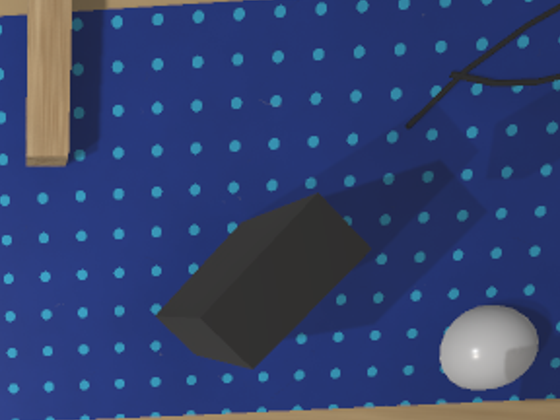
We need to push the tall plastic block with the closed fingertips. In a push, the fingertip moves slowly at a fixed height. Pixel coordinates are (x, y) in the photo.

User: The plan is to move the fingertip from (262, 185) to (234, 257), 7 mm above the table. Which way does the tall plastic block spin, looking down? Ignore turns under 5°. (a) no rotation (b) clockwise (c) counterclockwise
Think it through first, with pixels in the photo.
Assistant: In the photo, it goes mostly down.
The center of mass is at (246, 287). Projected to the push's height, it's at (222, 290).
The push's line passes through the center of mass.
Pushing down, through the center of mass, slides it with almost no turn.
Answer: a
